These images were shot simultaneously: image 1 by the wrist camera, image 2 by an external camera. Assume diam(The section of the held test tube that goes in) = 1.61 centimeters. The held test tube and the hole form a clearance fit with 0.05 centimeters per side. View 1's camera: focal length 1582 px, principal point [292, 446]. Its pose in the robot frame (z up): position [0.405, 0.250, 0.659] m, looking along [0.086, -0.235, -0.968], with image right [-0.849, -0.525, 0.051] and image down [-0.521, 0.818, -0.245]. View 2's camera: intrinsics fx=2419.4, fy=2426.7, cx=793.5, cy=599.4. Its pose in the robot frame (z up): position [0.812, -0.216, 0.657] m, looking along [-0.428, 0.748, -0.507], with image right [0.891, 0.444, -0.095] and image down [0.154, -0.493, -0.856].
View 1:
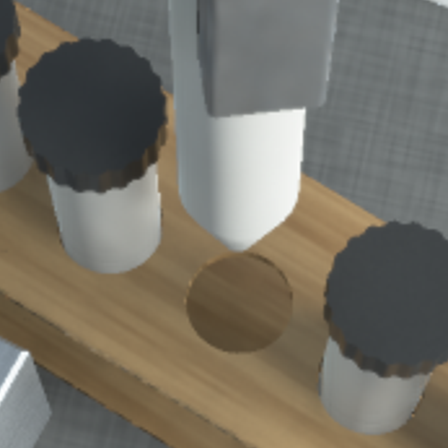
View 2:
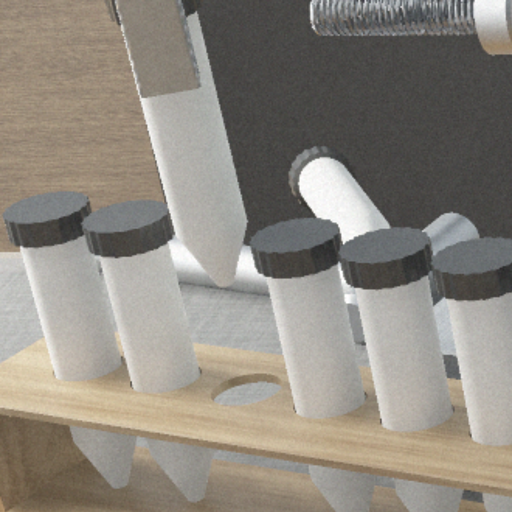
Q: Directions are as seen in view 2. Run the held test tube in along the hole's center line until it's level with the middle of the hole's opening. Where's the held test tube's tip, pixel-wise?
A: [249, 388]
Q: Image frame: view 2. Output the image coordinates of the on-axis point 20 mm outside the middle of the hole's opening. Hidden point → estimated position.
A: [228, 311]
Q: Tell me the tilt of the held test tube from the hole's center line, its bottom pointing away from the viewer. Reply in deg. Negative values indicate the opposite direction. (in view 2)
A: 8
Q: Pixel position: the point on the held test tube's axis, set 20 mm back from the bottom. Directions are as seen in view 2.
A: [206, 205]
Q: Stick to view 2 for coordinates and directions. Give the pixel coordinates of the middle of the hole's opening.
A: [246, 389]
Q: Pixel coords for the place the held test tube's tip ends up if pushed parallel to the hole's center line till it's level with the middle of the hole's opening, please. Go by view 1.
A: [234, 302]
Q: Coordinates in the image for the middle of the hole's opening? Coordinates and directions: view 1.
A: [239, 301]
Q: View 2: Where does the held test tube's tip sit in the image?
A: [225, 282]
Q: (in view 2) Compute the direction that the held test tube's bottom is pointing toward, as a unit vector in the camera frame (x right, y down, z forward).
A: [0.07, 0.78, 0.63]
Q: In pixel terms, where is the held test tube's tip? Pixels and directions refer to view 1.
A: [237, 239]
